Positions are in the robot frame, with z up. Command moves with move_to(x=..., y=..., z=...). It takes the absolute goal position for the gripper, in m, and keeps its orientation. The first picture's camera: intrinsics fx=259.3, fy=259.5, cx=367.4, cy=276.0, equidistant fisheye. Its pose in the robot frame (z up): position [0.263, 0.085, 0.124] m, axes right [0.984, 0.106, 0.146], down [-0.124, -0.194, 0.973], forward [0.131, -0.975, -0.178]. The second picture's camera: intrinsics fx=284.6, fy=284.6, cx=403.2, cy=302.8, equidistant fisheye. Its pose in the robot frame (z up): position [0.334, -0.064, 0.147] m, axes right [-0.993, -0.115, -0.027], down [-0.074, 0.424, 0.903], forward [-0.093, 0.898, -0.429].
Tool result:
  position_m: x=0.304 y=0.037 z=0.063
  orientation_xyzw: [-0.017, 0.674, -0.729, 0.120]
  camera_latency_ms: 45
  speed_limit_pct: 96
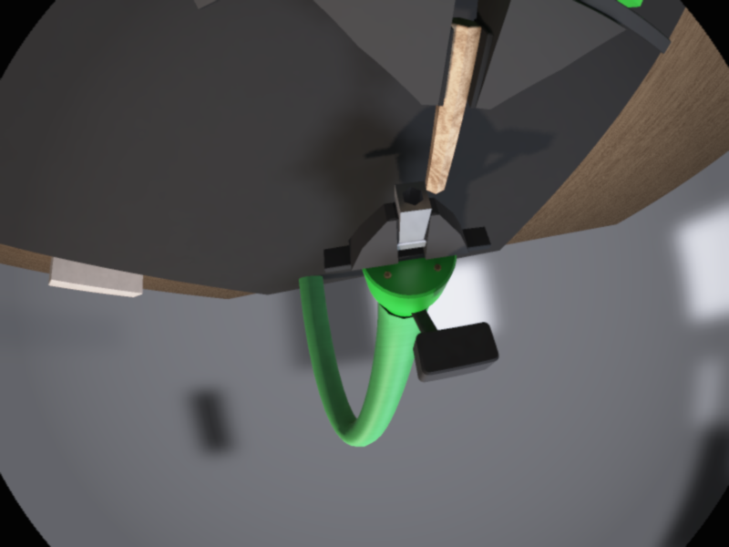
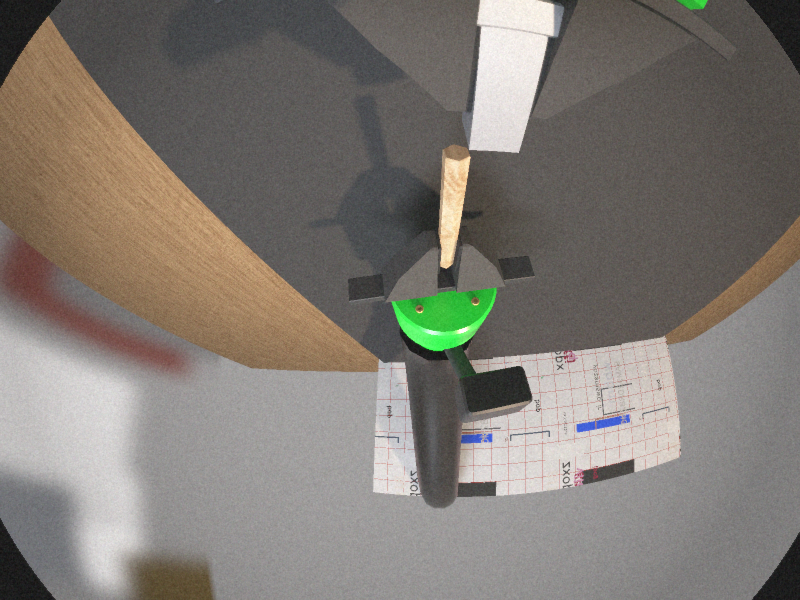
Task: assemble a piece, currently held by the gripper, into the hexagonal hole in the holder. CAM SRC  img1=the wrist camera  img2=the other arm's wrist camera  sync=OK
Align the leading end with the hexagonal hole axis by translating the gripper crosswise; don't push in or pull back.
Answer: move_to(x=0.294, y=0.035, z=0.062)
